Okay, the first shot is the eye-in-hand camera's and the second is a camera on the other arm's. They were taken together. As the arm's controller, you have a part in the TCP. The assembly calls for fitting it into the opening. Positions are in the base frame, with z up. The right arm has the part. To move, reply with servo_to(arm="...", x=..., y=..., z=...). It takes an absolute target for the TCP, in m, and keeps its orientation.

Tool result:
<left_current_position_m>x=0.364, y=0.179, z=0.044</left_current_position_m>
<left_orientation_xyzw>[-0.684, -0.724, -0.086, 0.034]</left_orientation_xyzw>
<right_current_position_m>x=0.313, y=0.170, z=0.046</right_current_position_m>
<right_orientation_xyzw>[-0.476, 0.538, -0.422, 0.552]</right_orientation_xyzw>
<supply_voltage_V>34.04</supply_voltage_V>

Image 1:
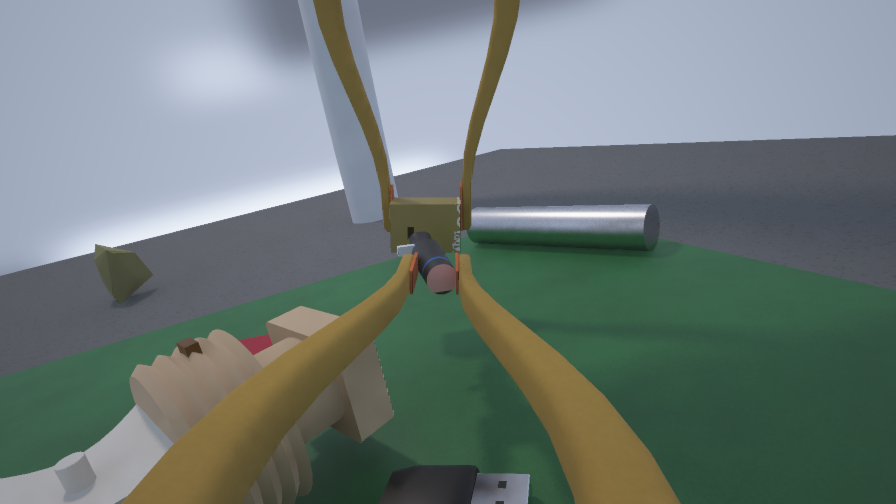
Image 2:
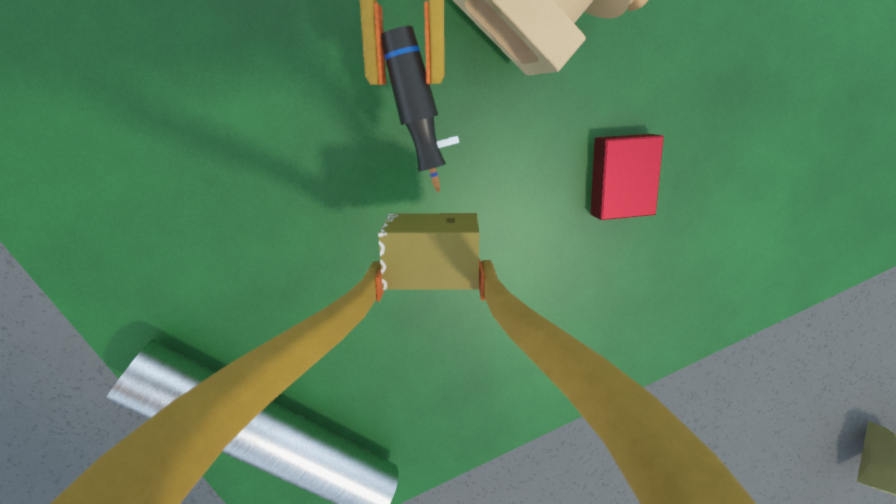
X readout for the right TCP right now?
0.313 m

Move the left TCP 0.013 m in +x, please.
servo_to(arm="left", x=0.377, y=0.179, z=0.044)
